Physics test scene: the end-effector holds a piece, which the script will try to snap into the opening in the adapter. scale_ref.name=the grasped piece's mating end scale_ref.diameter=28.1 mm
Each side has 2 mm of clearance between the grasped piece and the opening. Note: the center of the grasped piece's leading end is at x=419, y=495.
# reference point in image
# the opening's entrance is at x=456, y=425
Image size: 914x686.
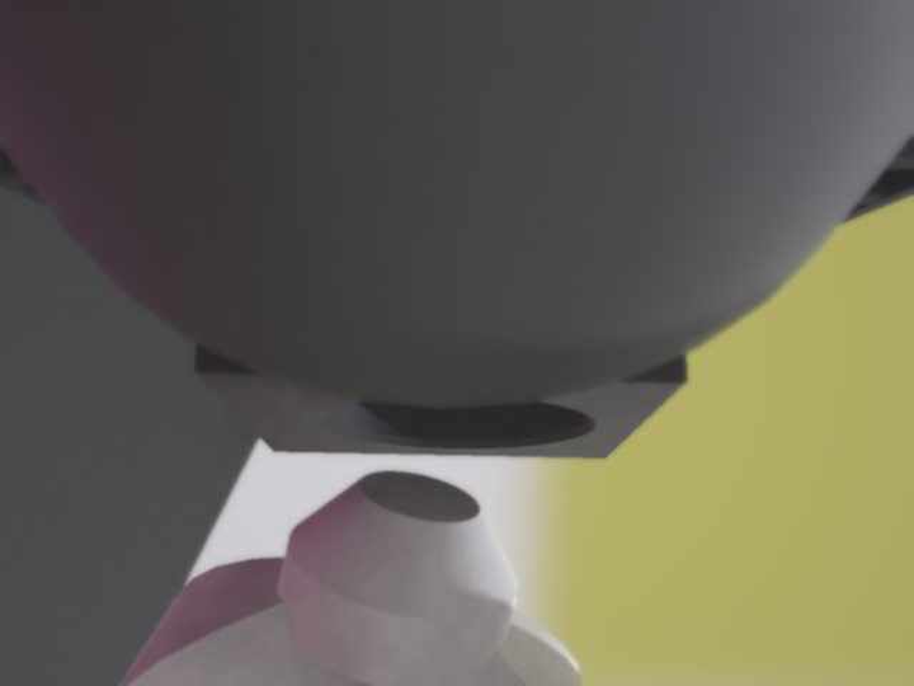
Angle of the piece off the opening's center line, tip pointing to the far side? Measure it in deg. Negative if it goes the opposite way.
-28
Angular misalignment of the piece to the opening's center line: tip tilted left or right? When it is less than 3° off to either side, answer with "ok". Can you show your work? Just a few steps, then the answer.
Tip at x=419, y=495
20 mm back along its center line: x=383, y=646
If it were straight, that would be at x=415, y=673
The difference has a component of 35.1 px left
At about 8.53 px/mm, that's 35.1 / 8.53 = 4.1 mm
Its tail end leans asin(4.1 / 20) = 12° that way, so its tip points right
Final answer: right
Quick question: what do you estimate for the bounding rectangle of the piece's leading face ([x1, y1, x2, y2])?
[358, 470, 479, 522]
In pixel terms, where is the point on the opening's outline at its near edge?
x=459, y=397
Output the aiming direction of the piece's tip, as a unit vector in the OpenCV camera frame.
[0.23, -0.95, -0.20]
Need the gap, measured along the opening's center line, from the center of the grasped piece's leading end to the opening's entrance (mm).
8.8
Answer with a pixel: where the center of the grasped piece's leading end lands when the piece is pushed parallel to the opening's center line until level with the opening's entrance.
x=421, y=422
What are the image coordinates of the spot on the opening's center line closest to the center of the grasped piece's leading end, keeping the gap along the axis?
x=455, y=497
